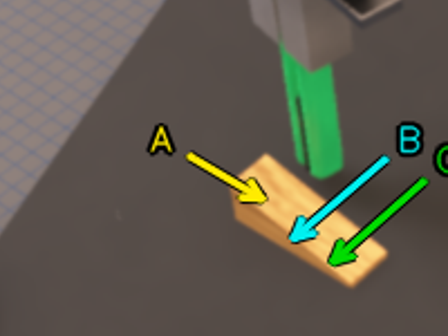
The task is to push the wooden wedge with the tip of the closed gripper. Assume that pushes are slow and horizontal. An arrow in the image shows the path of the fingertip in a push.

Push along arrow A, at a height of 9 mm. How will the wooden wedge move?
It slides along with almost no turn.
